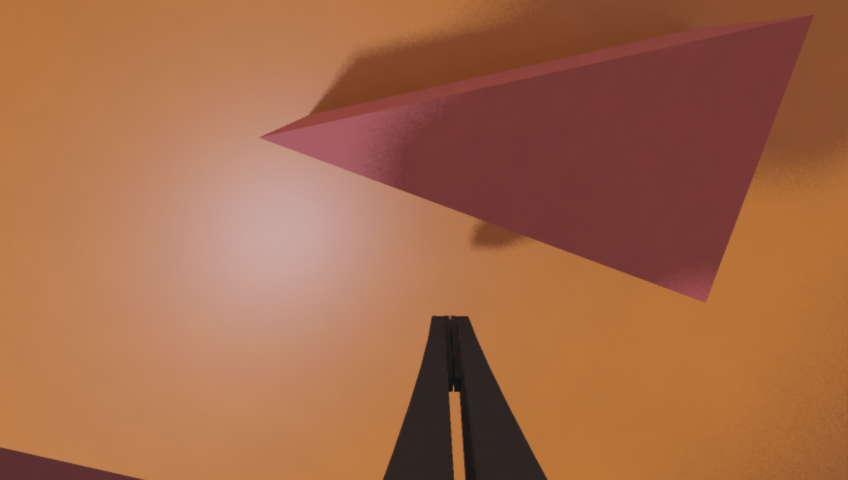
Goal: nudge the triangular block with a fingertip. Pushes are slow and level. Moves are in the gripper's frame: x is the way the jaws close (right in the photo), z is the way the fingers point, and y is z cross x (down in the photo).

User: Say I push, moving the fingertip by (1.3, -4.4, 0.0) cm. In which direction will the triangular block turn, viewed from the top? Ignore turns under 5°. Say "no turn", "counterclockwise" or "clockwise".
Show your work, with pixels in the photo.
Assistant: The push goes from (449, 321) to (516, 153).
In the photo, it goes mostly up.
The center of mass is at (563, 146). Projected to the push's height, it's at (575, 154).
The push's line passes left of the center of mass.
Pushing up, left of the center of mass, turns it clockwise.
Answer: clockwise

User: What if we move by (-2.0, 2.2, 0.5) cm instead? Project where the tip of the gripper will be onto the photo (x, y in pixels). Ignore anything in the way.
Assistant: (377, 374)

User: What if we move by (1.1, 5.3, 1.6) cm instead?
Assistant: (477, 429)

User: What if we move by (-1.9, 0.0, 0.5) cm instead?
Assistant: (376, 310)

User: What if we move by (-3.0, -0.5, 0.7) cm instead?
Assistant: (339, 288)

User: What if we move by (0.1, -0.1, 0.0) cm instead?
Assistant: (454, 320)

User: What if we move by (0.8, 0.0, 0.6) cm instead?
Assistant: (478, 309)
